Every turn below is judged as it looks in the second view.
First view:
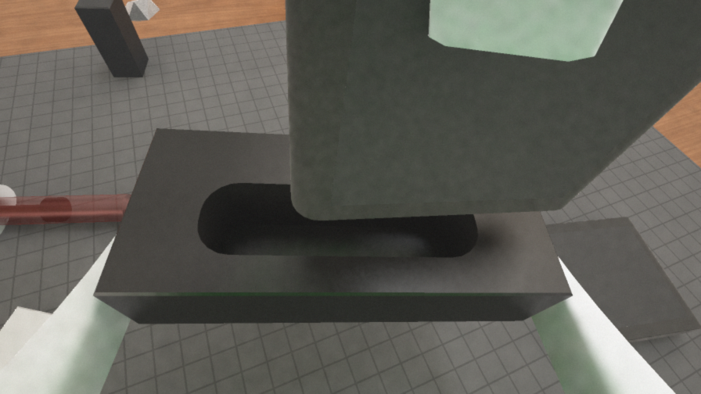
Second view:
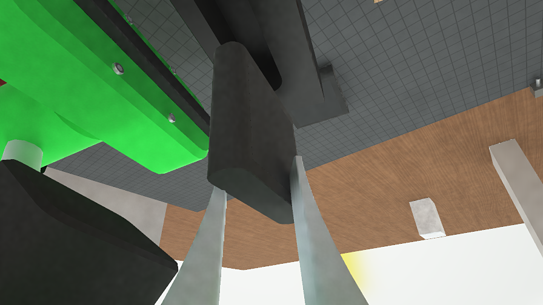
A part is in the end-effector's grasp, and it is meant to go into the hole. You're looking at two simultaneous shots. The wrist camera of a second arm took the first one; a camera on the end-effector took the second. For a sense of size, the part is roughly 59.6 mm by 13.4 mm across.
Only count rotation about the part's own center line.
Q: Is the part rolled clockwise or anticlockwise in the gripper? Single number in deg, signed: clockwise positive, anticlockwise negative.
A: -32
